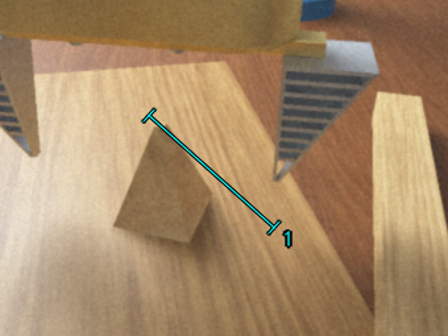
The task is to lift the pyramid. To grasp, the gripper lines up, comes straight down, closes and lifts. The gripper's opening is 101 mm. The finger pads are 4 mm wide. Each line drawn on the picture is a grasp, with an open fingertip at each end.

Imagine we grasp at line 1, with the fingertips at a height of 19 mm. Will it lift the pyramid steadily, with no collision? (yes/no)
no
